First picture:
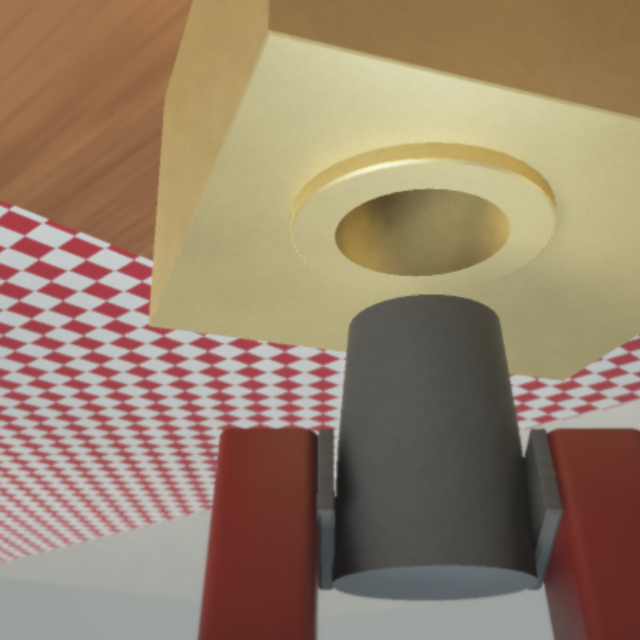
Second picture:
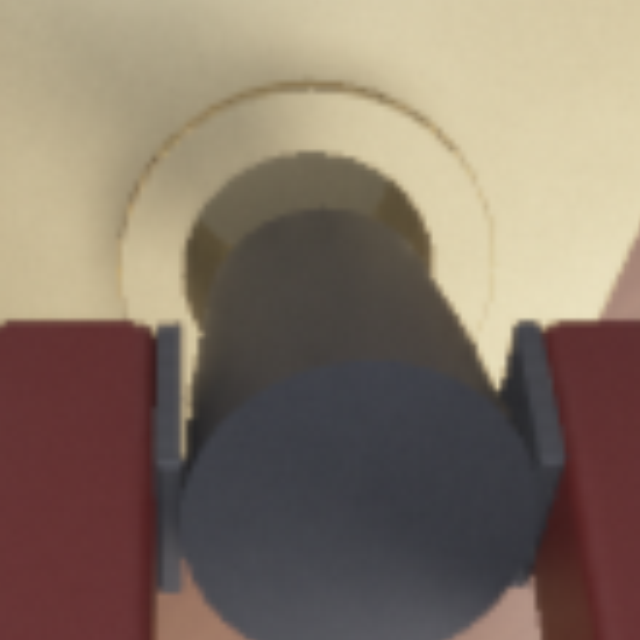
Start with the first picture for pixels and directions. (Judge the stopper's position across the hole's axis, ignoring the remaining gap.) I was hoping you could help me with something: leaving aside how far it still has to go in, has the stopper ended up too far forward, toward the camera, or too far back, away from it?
back

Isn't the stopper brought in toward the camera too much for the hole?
No

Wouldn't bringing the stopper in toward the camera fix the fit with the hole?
Yes
